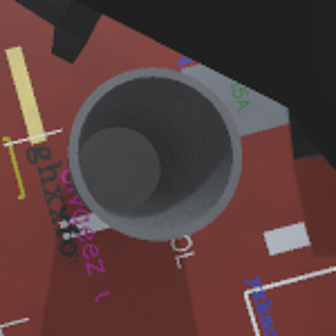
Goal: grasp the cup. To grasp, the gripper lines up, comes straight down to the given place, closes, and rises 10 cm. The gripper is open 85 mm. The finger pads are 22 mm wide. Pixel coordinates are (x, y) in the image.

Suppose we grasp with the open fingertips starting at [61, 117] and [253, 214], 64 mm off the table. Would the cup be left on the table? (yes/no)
no
